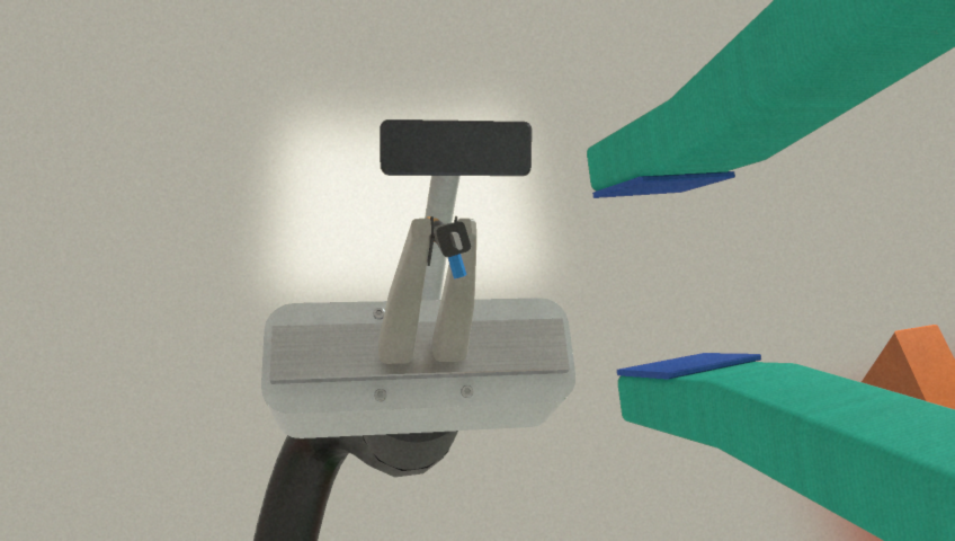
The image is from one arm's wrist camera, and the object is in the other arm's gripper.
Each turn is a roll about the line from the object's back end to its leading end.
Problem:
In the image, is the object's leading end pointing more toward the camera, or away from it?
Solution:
Toward

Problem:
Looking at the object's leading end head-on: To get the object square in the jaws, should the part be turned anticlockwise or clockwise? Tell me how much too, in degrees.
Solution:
17° clockwise

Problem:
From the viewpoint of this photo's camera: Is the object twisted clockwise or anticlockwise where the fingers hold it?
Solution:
Anticlockwise

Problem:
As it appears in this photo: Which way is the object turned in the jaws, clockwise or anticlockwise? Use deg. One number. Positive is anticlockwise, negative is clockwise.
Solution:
+17
